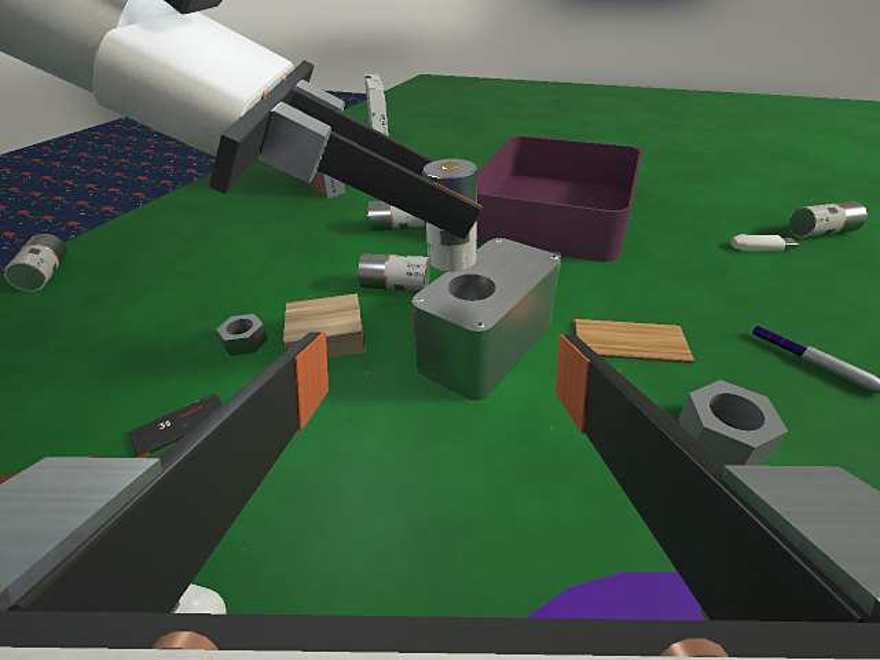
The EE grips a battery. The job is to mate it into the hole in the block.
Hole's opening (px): (471, 286)
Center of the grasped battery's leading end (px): (452, 259)
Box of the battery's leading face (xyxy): [428, 247, 476, 271]
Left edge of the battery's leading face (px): (428, 259)
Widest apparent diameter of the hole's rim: 48 px
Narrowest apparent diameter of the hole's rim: 26 px
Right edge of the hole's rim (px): (495, 287)
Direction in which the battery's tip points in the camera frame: [0.04, 0.78, 0.62]
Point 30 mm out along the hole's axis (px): (472, 240)
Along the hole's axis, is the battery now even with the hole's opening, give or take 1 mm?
No
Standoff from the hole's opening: 20.7 mm
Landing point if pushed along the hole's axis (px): (452, 291)
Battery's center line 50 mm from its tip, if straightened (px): (451, 167)
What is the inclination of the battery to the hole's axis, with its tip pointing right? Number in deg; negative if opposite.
+1
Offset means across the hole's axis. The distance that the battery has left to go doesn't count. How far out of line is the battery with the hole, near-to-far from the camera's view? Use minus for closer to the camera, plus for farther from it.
-4.4 mm
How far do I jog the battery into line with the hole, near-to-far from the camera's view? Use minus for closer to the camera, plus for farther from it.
+4.4 mm
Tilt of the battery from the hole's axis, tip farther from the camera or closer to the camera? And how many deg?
0°
